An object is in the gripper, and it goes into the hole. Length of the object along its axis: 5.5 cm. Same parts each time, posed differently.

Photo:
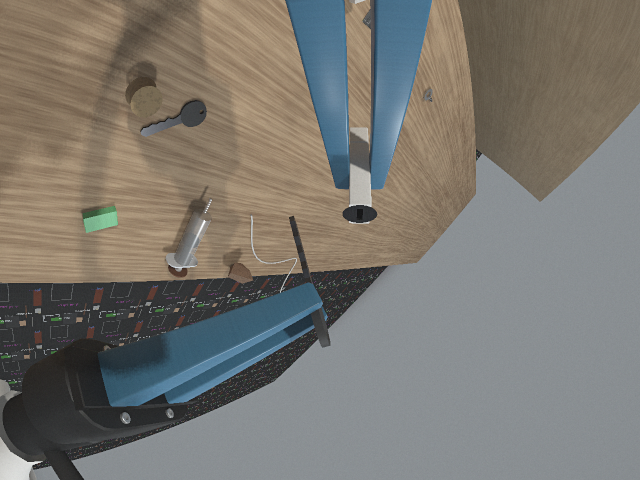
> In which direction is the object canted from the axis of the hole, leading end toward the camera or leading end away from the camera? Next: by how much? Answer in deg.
toward, 10 degrees

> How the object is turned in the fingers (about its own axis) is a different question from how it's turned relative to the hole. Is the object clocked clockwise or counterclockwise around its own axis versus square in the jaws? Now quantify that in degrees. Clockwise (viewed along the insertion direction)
counterclockwise, 2 degrees

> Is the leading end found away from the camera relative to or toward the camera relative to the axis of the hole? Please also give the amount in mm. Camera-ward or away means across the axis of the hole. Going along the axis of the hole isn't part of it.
away, 3 mm

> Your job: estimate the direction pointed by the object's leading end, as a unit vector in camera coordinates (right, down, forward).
[-0.26, -0.93, 0.26]

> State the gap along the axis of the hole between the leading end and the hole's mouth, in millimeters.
2 mm

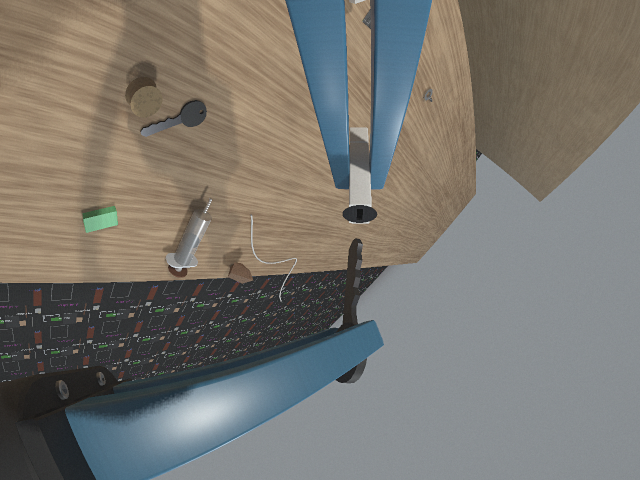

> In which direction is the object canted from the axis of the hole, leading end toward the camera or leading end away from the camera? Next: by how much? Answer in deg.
toward, 1 degree

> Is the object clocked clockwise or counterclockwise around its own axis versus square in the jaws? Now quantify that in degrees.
0 degrees

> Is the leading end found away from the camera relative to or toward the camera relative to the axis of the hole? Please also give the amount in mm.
0 mm

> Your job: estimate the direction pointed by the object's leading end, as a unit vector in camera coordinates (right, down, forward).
[0.11, -0.90, 0.41]

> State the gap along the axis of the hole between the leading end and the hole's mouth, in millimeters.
12 mm

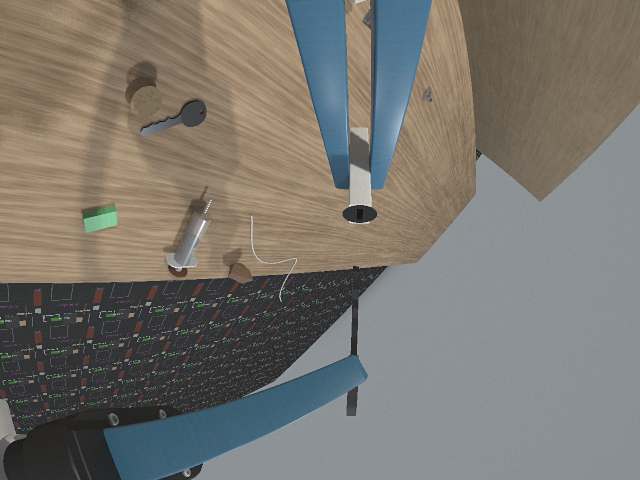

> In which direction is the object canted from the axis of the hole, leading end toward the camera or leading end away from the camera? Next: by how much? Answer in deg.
0 degrees

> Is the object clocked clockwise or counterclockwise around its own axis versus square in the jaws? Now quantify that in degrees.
0 degrees

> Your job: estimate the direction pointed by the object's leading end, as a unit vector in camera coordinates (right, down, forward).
[0.06, -0.90, 0.43]

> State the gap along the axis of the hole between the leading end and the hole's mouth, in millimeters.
24 mm

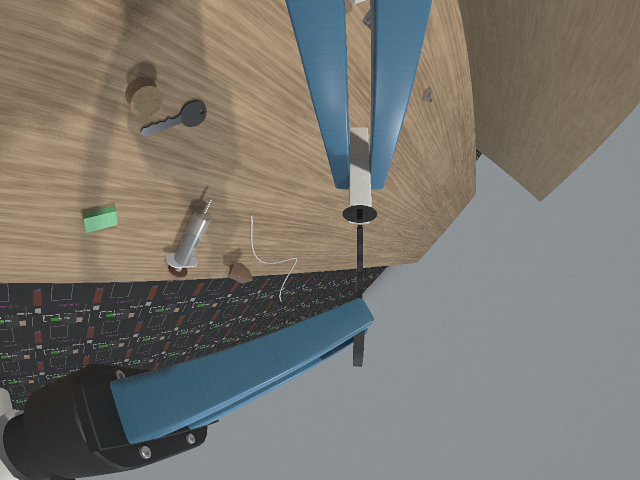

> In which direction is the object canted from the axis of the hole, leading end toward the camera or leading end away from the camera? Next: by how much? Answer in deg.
0 degrees

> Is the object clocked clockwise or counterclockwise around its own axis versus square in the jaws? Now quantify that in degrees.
0 degrees

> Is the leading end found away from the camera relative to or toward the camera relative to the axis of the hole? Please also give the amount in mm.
0 mm

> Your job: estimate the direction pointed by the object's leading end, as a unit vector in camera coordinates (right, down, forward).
[0.06, -0.90, 0.43]

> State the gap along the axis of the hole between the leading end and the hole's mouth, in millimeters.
6 mm

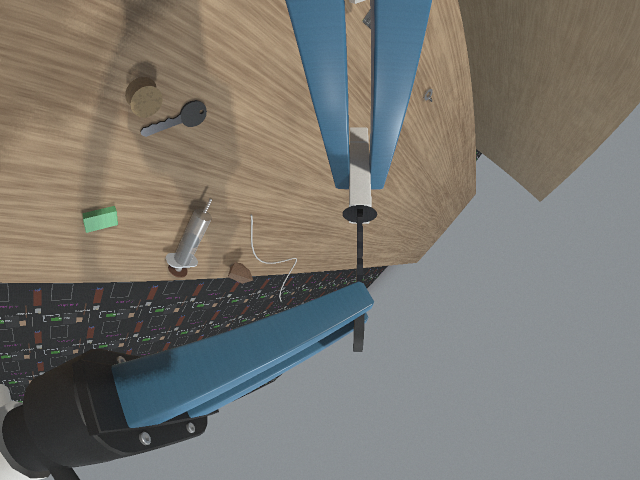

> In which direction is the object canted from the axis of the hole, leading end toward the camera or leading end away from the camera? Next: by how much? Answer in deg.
0 degrees

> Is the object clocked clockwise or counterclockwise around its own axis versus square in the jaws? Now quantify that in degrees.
0 degrees

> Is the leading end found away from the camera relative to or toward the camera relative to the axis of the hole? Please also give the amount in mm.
0 mm

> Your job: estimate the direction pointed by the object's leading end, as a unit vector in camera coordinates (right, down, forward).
[0.06, -0.90, 0.43]

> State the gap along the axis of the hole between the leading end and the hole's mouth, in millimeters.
0 mm

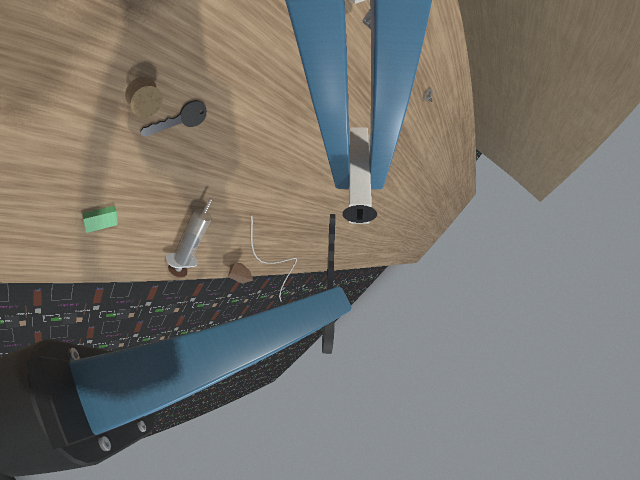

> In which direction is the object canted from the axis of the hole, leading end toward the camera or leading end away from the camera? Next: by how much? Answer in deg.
toward, 5 degrees

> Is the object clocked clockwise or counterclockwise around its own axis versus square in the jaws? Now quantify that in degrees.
counterclockwise, 10 degrees

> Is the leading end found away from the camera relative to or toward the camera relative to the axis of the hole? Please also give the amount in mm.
toward, 1 mm

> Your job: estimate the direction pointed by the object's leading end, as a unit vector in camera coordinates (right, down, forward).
[0.05, -0.94, 0.35]

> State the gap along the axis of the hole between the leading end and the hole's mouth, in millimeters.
1 mm

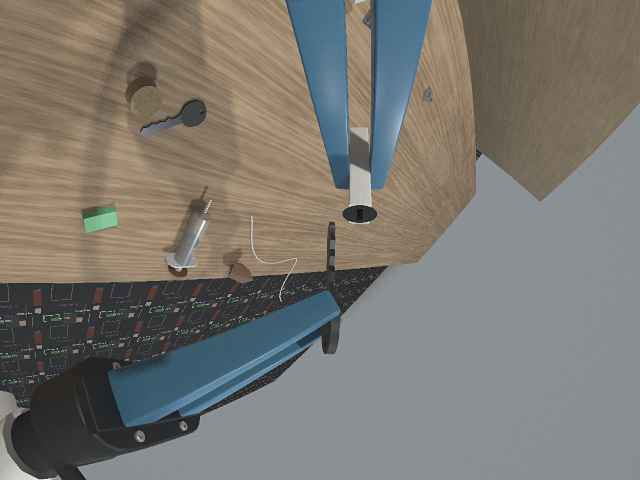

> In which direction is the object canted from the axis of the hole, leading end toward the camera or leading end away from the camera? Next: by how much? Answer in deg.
toward, 1 degree

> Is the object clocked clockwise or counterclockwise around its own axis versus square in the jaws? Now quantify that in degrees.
clockwise, 14 degrees

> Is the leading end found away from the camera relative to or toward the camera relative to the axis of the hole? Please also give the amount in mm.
away, 6 mm

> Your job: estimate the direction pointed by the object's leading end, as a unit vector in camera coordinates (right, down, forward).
[0.03, -0.91, 0.41]

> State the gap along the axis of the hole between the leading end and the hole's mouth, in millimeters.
1 mm

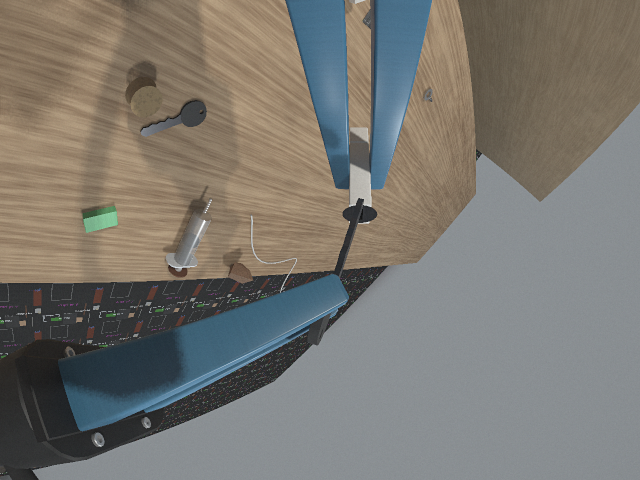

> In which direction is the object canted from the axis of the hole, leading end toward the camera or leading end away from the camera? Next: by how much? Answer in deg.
toward, 3 degrees

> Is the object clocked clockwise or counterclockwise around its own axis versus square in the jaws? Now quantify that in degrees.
counterclockwise, 7 degrees

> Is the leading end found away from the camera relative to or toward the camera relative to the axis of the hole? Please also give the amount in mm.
toward, 13 mm

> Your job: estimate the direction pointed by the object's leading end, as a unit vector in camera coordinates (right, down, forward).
[0.33, -0.89, 0.32]

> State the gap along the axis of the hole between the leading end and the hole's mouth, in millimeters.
1 mm
